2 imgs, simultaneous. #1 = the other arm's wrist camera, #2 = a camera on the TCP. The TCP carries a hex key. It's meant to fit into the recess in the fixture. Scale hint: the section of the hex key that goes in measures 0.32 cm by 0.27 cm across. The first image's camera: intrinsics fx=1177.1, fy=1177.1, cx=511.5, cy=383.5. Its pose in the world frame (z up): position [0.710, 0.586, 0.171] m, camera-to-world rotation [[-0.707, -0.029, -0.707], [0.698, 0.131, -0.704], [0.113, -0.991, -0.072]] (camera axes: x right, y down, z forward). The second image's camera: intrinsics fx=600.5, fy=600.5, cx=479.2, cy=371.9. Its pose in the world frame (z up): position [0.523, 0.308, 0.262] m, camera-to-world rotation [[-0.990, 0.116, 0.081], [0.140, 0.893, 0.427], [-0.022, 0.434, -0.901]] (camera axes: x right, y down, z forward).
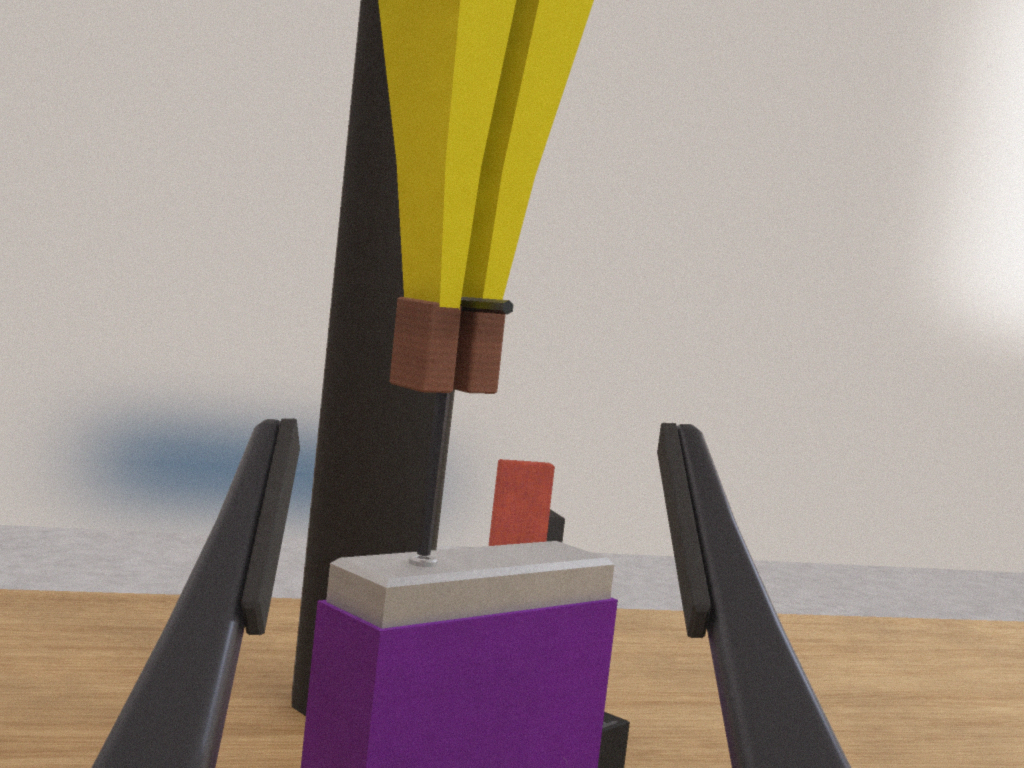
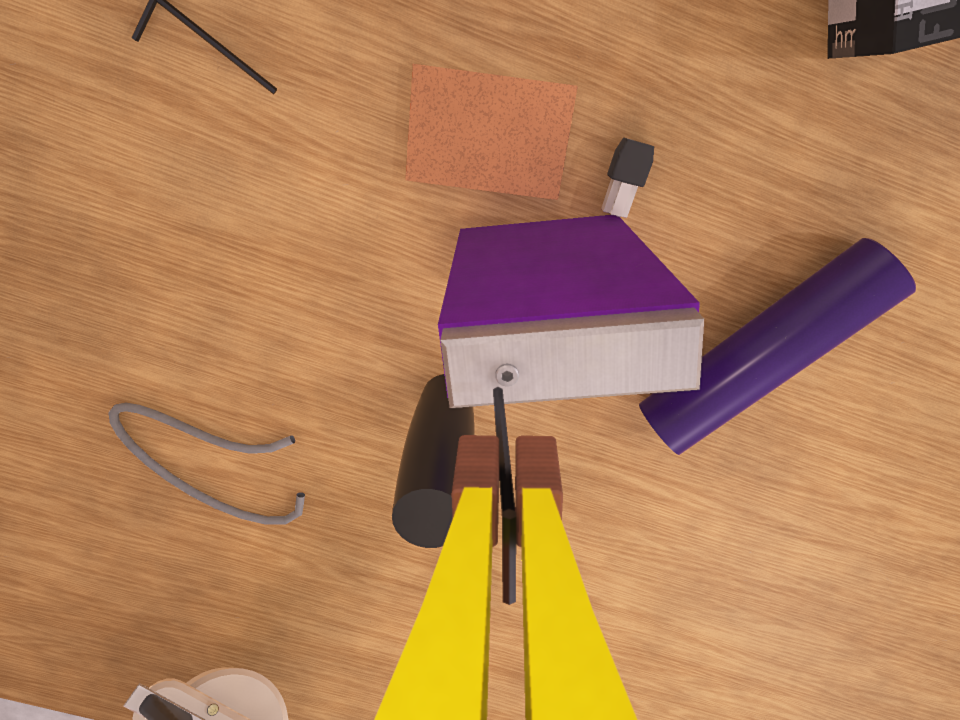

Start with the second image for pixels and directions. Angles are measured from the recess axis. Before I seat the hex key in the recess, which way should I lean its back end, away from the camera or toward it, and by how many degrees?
Away from the camera, by 2 degrees.
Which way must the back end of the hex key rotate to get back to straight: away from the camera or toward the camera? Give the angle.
Away from the camera, 2°
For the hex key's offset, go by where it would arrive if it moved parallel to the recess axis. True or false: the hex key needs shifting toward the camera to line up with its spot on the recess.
True
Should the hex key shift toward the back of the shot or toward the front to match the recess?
Toward the front
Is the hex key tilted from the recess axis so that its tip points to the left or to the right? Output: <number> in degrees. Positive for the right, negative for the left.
-2
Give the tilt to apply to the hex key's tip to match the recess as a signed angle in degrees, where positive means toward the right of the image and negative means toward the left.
+2°
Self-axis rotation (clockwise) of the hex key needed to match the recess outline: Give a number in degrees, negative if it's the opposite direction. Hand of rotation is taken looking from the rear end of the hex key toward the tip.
-5
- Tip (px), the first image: x=423, y=554
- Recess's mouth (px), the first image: x=423, y=557
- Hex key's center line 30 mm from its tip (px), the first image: x=439, y=425
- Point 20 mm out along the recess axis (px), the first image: x=432, y=473
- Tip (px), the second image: x=497, y=391
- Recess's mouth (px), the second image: x=507, y=376
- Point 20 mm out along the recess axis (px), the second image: x=508, y=411
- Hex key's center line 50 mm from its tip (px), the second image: x=507, y=495
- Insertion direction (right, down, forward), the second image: [0.02, -0.43, 0.90]
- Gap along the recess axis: 1.7 mm
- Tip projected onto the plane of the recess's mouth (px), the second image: x=497, y=388
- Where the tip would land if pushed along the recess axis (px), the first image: x=422, y=561
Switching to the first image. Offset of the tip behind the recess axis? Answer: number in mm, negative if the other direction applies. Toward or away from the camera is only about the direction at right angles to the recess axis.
-4.7
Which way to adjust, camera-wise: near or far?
Far.
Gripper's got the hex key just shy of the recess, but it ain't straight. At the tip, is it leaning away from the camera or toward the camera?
Toward
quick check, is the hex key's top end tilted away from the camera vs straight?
yes
